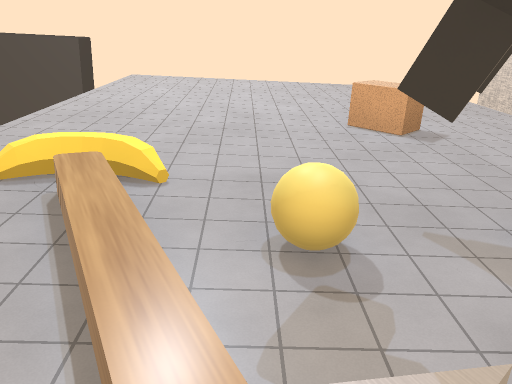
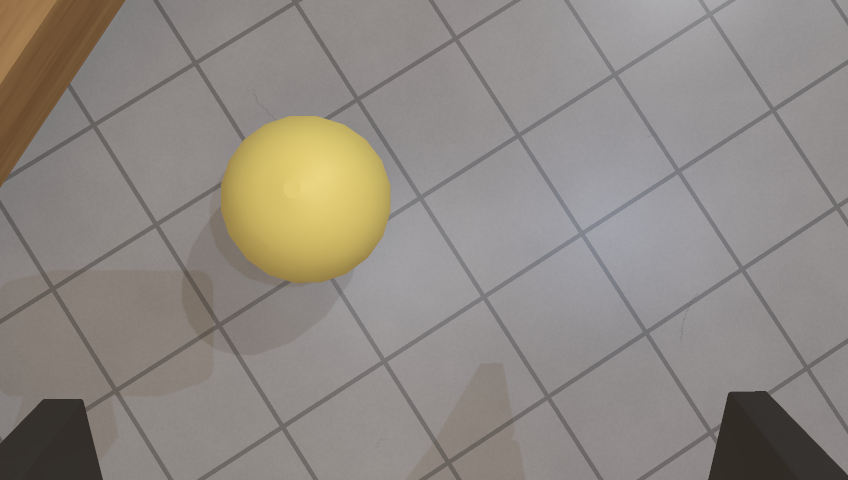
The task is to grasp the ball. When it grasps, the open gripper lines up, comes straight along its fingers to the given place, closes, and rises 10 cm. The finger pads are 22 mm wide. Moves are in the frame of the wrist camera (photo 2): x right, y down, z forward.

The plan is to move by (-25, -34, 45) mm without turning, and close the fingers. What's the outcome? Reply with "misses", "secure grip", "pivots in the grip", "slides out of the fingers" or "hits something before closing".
slides out of the fingers

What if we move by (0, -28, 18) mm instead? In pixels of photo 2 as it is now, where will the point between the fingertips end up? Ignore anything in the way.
(412, 276)
